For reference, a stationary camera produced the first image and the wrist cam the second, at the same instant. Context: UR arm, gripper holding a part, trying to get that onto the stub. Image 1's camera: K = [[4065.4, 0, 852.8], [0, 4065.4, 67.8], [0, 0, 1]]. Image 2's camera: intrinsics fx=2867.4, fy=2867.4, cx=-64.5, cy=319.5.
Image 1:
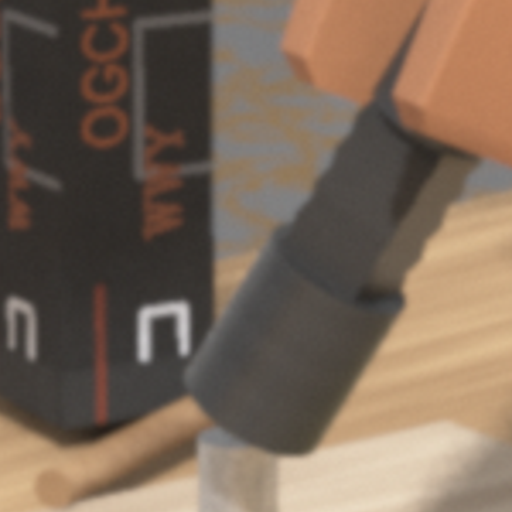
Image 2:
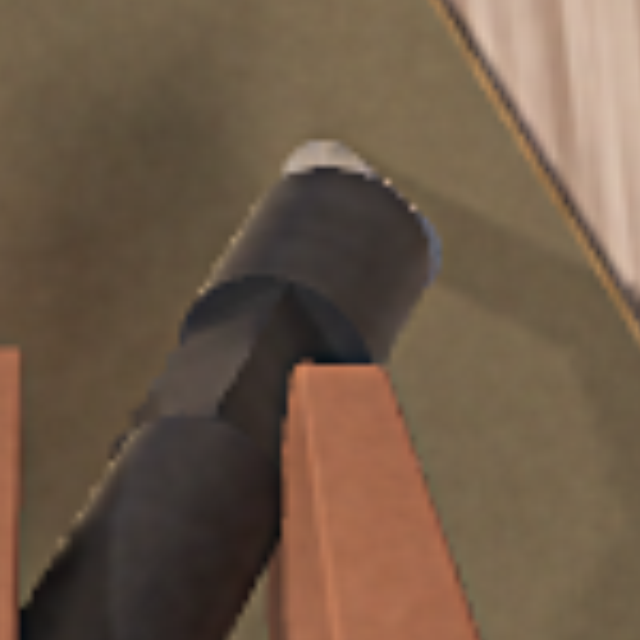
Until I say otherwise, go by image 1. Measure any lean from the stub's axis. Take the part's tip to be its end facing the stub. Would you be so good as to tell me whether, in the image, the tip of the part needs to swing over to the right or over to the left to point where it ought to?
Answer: It needs to swing 29° over to the right.
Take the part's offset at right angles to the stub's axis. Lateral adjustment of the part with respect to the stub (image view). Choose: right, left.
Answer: Left
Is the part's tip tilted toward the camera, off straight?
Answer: No.
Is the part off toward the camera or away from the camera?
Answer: toward the camera
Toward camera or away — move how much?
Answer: 4 mm away from the camera.
